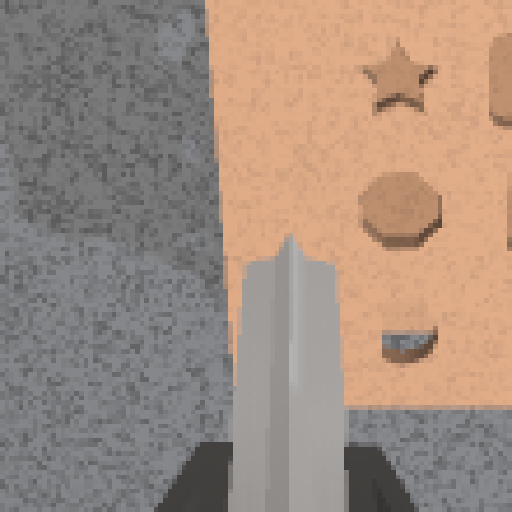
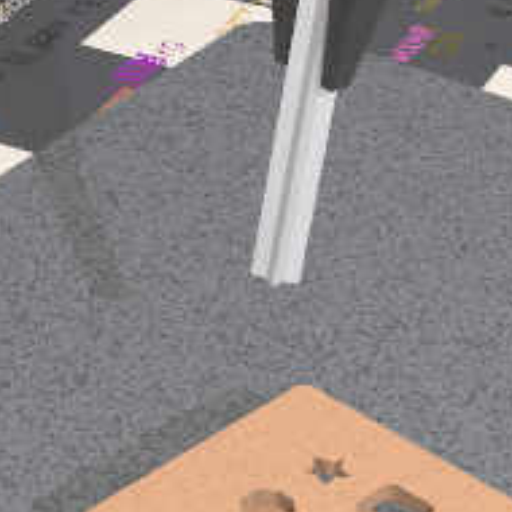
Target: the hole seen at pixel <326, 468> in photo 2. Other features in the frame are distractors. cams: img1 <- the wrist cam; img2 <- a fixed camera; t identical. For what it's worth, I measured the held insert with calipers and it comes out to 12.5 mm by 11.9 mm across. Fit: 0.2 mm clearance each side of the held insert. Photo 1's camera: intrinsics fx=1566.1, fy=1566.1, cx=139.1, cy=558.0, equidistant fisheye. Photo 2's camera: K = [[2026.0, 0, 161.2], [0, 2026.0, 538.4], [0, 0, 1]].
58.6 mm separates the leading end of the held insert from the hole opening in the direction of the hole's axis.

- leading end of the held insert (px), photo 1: (290, 277)
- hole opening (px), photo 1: (397, 81)
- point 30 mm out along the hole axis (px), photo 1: (398, 141)
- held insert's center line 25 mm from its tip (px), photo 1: (289, 348)
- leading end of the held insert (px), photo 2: (276, 274)
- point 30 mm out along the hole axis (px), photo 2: (335, 377)
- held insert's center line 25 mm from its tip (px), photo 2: (292, 187)
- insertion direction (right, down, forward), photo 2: [-0.03, 0.77, 0.64]
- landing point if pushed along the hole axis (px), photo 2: (262, 458)
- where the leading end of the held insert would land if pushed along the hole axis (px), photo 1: (310, 134)
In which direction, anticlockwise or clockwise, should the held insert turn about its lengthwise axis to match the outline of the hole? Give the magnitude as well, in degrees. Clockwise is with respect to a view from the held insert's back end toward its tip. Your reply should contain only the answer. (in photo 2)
3° anticlockwise
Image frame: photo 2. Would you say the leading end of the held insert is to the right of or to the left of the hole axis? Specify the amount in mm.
18 mm left
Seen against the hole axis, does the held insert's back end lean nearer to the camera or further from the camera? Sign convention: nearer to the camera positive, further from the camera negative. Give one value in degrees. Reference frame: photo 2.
-1
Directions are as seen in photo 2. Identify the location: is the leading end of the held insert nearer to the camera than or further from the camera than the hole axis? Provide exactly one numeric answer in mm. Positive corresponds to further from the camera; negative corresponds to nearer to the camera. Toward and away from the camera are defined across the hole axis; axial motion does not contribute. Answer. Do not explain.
2
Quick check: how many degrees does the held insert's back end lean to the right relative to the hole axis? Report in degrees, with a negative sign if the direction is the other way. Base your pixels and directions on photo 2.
5
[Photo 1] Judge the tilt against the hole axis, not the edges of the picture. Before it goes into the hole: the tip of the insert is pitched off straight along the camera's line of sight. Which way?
Away from the lens
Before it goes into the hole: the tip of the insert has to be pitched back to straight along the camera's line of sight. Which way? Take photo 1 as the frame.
Toward the lens
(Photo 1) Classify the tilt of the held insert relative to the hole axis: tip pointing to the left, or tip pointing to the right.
left
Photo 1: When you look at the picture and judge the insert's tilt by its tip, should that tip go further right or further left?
The tip should go further right.
